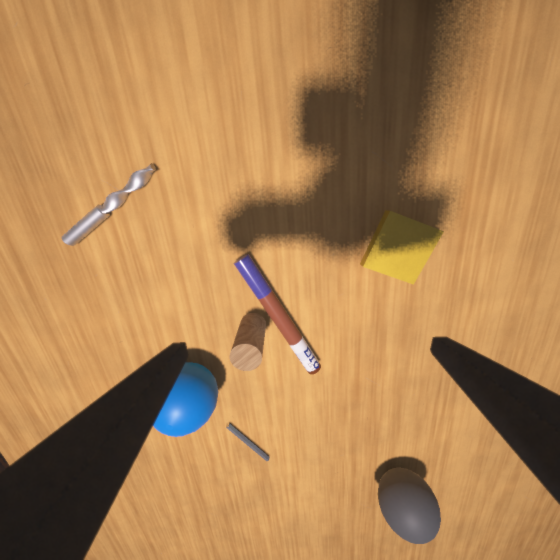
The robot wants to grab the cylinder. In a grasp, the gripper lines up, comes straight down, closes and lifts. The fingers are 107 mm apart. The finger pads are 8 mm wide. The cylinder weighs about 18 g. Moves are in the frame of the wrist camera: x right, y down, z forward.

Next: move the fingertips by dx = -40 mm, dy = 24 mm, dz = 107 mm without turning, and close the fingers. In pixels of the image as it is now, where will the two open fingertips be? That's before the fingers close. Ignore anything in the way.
[189, 340] and [309, 337]

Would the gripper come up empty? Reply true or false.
false

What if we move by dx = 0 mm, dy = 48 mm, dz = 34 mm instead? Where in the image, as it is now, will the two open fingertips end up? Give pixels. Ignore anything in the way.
[209, 414] and [393, 411]

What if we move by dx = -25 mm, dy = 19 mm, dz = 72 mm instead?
[191, 345] and [335, 342]
